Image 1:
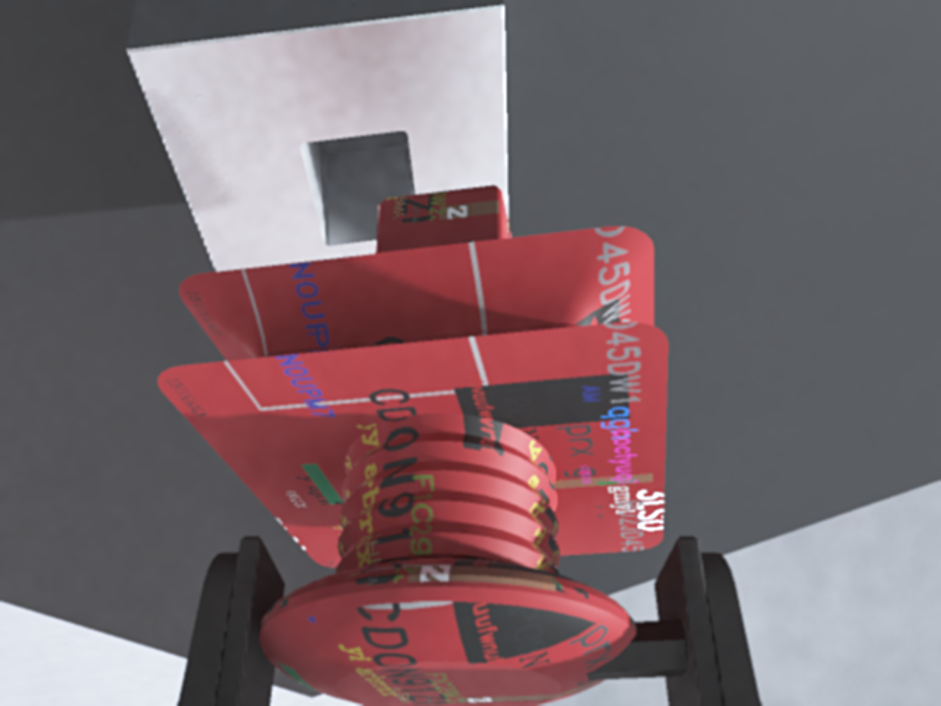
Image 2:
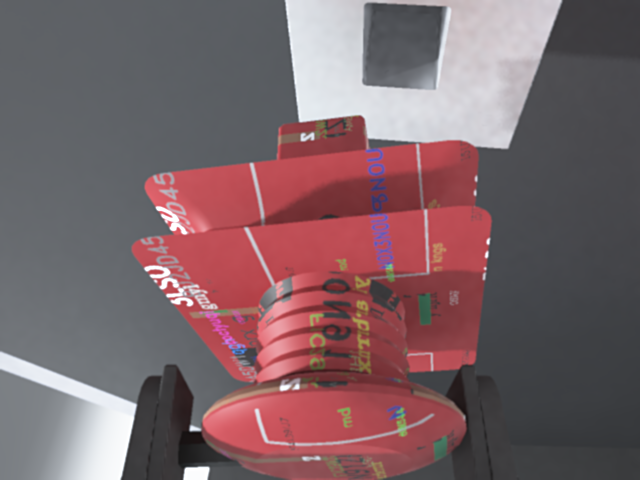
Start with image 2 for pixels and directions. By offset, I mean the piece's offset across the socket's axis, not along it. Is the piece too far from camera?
Yes
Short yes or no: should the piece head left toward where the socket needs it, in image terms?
No
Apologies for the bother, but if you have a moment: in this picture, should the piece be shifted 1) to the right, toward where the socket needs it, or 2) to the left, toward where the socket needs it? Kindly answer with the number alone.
1
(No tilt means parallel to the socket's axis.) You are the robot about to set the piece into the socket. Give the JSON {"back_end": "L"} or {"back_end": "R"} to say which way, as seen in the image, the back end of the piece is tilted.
{"back_end": "R"}
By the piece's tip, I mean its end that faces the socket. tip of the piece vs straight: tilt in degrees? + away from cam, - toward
+5°
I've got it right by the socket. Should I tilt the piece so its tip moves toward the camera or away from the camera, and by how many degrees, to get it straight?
Tip toward the camera, 5°
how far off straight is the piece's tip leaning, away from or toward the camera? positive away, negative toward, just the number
+5°
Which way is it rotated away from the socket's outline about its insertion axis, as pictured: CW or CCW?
CCW
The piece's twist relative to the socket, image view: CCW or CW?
CCW
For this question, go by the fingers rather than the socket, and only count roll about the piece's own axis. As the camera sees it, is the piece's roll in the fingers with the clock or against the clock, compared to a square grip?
against the clock
